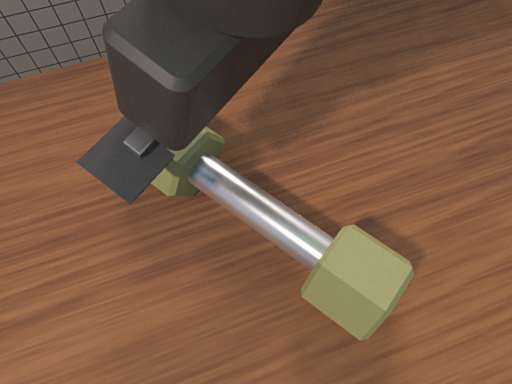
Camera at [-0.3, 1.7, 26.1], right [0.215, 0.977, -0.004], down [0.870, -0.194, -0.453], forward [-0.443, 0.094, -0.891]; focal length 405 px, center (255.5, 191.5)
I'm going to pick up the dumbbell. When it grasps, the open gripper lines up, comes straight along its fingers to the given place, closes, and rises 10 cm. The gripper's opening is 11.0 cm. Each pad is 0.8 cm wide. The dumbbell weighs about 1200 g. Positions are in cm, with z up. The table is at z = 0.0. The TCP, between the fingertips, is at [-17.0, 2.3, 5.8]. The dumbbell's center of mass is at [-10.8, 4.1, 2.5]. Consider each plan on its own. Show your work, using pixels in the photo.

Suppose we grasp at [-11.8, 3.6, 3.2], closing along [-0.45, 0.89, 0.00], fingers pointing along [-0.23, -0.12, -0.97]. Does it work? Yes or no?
Open fingertips: [175, 244] and [311, 146]
Their height above the table: 3.2 cm
Way in: clear.
The fingers overlap it by 0.6 cm from their tips.
They meet a corner or a slope.
That's too steep for friction to hold.
Answer: No

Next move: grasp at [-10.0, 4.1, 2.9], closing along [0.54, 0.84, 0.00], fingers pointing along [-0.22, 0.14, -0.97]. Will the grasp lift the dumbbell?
Open fingertips: [181, 190] and [348, 246]
Their height above the table: 2.9 cm
Way in: a finger hits the dumbbell at [355, 251].
Answer: No
